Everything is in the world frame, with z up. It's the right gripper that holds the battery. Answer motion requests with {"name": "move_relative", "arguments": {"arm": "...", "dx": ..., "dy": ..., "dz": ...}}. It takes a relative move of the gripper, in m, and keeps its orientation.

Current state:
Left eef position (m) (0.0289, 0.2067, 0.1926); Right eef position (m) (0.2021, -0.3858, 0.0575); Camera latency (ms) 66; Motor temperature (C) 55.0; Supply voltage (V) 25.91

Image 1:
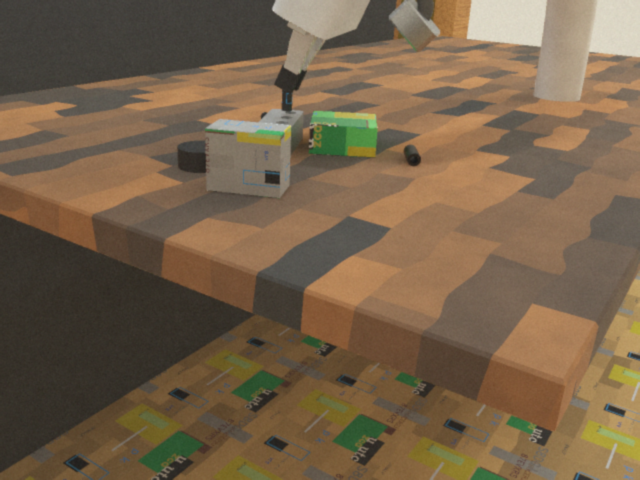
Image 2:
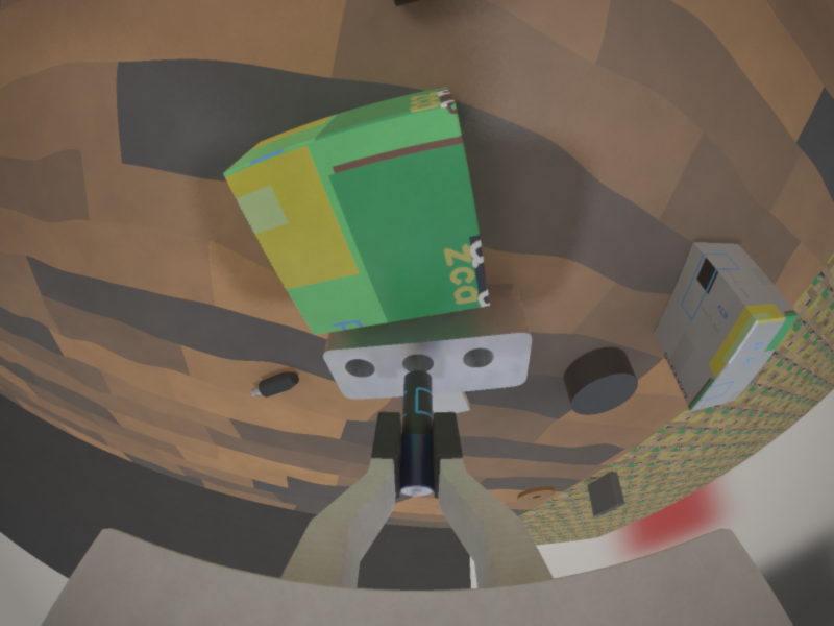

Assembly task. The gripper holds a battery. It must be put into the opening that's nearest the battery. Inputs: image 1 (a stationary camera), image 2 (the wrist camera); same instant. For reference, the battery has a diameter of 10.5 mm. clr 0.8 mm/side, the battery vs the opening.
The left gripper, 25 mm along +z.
{"name": "move_relative", "arguments": {"arm": "left", "dx": 0.0000, "dy": 0.0000, "dz": 0.0250}}
